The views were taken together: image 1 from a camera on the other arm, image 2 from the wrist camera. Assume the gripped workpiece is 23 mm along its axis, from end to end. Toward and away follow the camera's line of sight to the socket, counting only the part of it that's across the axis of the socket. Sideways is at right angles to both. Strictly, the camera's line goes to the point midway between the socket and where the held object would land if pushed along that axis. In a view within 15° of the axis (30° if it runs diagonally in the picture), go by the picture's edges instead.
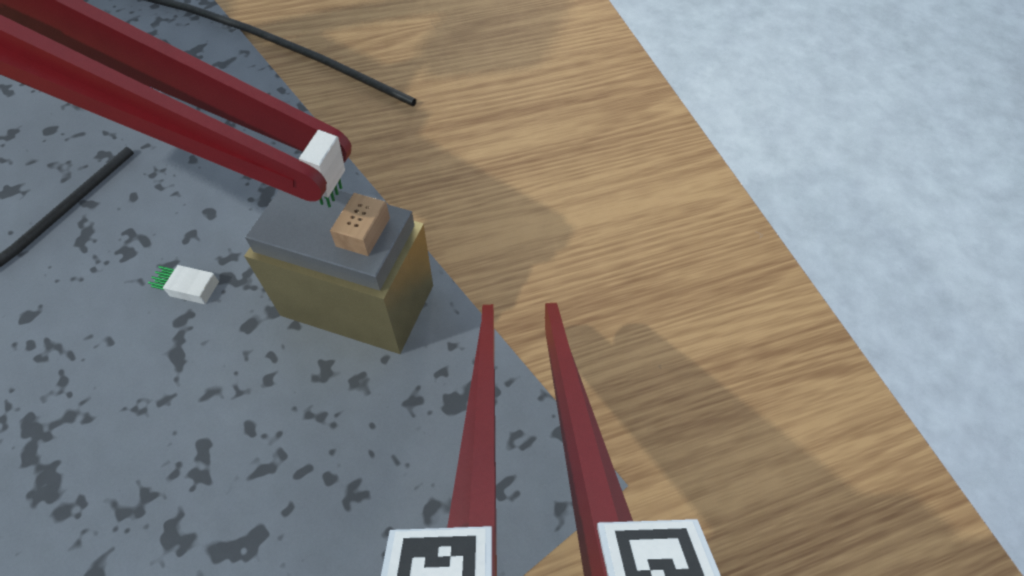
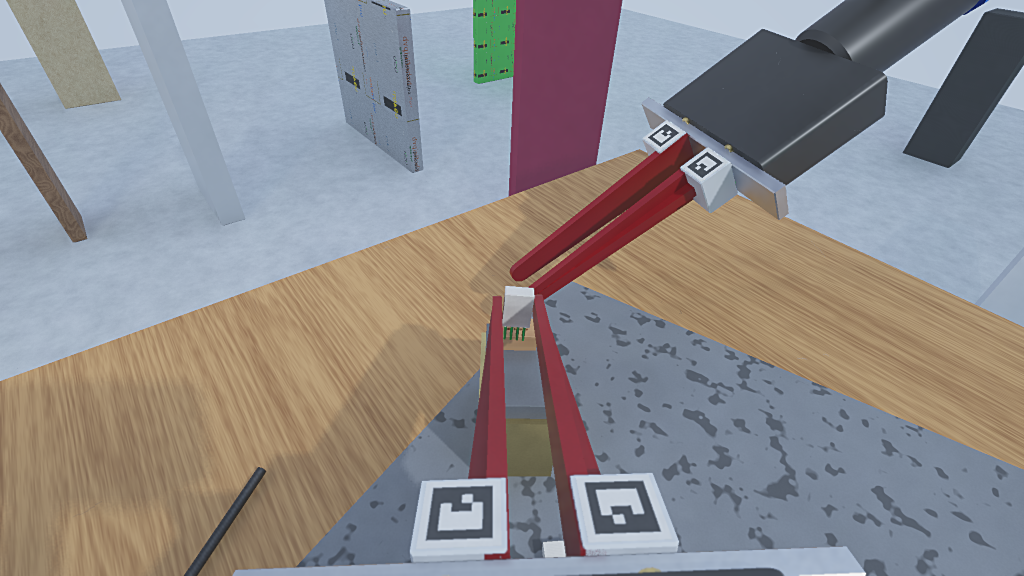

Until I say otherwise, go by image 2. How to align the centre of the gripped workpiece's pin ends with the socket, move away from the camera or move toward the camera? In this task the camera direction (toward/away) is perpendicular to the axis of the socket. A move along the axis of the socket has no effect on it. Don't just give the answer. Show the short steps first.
Image 2: tip at (513, 337), socket at (517, 326)
Image 1: tip at (331, 195), socket at (358, 215)
Let g be the gap along the axis, d the offset away from image 2's camera, and s the offset to the right in image 2
s ≈ -1.4 mm
In image 2 it looks -4.5 mm out along the axis: 0.71 g + 0.7 d = -4.5
In image 1 it looks 7.8 mm out along the axis: 0.66 g - 0.51 d - 0.56 s = 7.8
Solving: g = 3.2 mm, d = -9.6 mm
=> Away

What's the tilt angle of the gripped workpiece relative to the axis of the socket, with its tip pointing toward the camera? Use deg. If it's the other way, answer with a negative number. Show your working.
Tip at (513, 337)
20 mm back along its center line: (518, 297)
If it were straight, that would be at (515, 301)
The difference has a component of 4.1 px away from the camera
At about 1.69 px/mm, that's 4.1 / 1.69 = 2.4 mm
Its back end leans asin(2.4 / 20) = 7° that way, so its tip points toward the camera
=> 7

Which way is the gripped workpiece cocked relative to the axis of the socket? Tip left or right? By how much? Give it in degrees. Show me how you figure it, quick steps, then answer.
Tip at (513, 337)
20 mm back along its center line: (518, 297)
If it were straight, that would be at (515, 301)
The difference has a component of 3.0 px right
At about 2.56 px/mm, that's 3.0 / 2.56 = 1.2 mm
Its back end leans asin(1.2 / 20) = 3° that way, so its tip points left
=> Left, 3 degrees
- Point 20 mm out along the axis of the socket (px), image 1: (344, 170)
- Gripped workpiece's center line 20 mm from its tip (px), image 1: (320, 154)
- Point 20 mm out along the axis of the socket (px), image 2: (519, 291)
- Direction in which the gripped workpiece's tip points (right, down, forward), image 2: [-0.10, 0.83, 0.55]
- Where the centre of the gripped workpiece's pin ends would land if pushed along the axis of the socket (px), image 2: (513, 342)
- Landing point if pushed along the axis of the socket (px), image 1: (333, 202)

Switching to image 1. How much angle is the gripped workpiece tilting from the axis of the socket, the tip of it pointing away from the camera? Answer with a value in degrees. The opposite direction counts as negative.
7

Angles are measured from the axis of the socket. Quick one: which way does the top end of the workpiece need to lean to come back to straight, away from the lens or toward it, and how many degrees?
Away from the lens, 7°
